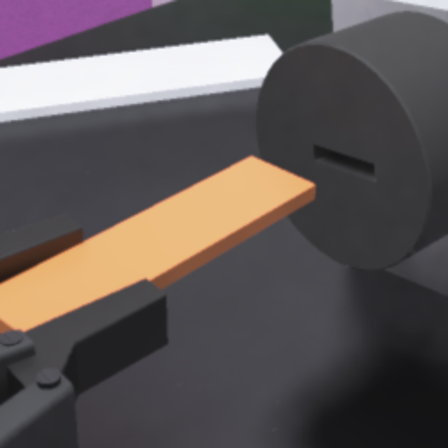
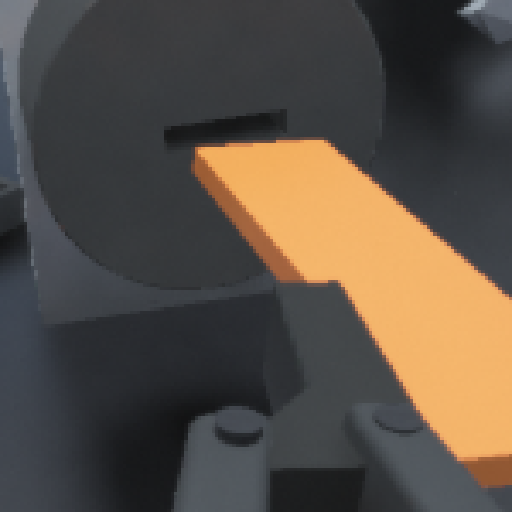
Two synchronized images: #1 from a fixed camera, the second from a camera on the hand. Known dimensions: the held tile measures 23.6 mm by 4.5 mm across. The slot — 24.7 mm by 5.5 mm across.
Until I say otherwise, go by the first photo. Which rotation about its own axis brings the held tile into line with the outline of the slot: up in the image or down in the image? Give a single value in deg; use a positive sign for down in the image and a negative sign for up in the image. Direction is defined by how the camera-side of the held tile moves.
-7

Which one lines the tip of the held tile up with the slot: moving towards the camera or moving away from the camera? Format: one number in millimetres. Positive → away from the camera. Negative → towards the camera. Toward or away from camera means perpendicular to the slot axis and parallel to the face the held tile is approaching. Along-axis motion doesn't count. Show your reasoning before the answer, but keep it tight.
The first photo: tip at [282, 176], slot at [343, 162]
The second photo: tip at [257, 155], slot at [225, 131]
Let g be the gap along the axis, d the offset away from the first photo's camera, and s the offset downward in the first photo
s ≈ -3.4 mm
In the first photo it looks 17.0 mm out along the axis: 0.76 g + 0.66 d = 17.0
In the second photo it looks 2.1 mm across the axis (right is positive): -1.0 d + 0.01 s = 2.1
Solving: g = 24.2 mm, d = -2.1 mm
Final answer: +2.1

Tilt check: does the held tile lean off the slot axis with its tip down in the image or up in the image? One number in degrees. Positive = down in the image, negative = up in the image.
-3

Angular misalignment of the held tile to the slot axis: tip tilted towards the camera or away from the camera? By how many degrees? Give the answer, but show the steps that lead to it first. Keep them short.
If it were straight, the held tile would be seen about 52° from end-on
It's seen about 49° from end-on
Its tail end leans 52 - 49 = 3° towards the camera, so its tip points away from the camera
Final answer: 3° away
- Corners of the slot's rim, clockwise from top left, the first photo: [313, 144], [374, 164], [375, 181], [314, 160]
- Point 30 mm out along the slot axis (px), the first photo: [269, 196]
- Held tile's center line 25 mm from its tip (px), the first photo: [219, 211]
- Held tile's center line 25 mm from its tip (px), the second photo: [312, 211]
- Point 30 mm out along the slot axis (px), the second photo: [265, 188]
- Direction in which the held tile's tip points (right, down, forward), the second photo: [-0.16, -0.52, 0.84]
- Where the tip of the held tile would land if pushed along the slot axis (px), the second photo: [225, 112]
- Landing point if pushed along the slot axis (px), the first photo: [342, 149]
